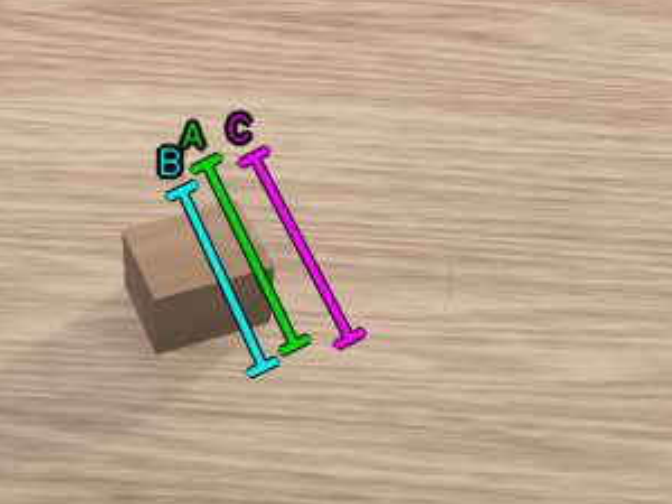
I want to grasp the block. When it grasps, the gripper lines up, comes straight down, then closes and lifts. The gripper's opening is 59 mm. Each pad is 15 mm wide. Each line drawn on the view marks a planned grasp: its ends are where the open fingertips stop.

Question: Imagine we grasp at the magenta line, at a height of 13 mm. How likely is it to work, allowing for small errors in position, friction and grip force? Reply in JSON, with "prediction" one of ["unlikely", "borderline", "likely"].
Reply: {"prediction": "unlikely"}
